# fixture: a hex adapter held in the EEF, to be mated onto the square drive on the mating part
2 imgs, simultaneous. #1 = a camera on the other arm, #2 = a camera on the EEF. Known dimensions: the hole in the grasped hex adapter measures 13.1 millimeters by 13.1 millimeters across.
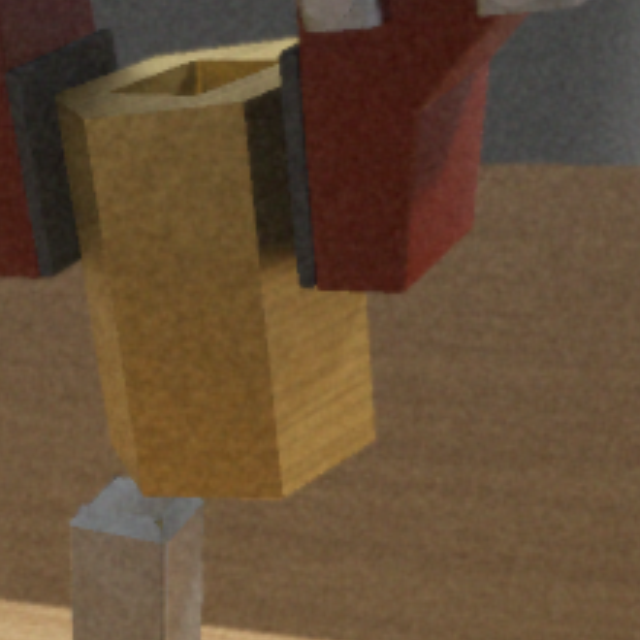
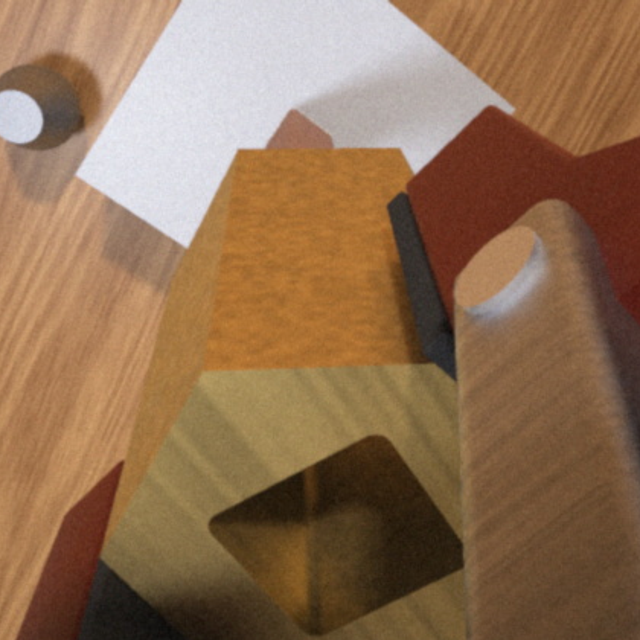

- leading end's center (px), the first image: (237, 443)
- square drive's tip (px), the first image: (136, 497)
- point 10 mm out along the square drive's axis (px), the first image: (136, 419)
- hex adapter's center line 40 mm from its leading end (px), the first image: (197, 94)
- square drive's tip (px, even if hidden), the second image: (300, 353)
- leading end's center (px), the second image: (323, 275)
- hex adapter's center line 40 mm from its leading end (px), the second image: (342, 525)
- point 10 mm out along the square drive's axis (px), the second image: (300, 387)
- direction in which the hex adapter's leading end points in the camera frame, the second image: [-0.13, -0.55, 0.83]
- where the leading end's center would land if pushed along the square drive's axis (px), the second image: (322, 257)
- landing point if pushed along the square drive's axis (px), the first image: (236, 496)
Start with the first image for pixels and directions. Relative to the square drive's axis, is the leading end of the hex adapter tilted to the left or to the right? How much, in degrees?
right, 8°
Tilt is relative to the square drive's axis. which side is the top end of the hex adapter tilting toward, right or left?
left
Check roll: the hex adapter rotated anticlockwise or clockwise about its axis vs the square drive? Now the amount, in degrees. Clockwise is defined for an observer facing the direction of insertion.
clockwise, 23°
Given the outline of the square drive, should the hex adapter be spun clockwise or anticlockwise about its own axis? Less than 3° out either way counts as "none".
anticlockwise
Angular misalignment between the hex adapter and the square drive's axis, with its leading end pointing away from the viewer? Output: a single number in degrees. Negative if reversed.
2
